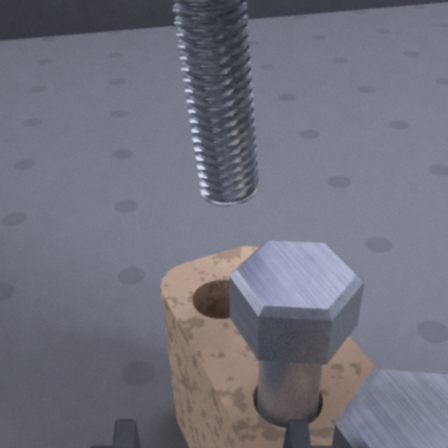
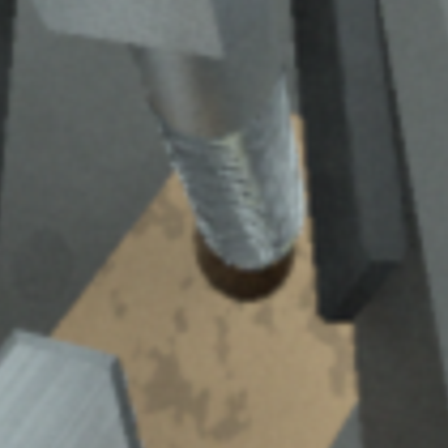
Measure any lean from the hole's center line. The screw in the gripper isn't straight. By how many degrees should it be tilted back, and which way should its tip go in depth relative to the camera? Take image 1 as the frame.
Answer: 4°, tip toward the camera
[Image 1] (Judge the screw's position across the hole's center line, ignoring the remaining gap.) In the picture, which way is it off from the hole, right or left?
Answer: right
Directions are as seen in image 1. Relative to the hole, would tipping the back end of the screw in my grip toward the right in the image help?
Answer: Yes
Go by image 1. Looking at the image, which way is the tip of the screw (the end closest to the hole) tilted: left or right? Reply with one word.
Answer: right
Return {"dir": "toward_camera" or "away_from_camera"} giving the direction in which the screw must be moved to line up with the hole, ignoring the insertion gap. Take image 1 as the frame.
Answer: {"dir": "away_from_camera"}
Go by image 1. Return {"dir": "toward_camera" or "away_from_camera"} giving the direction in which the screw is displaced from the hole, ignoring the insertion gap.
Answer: {"dir": "toward_camera"}
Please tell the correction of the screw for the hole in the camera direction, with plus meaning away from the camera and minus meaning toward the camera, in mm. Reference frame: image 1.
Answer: +1.3 mm
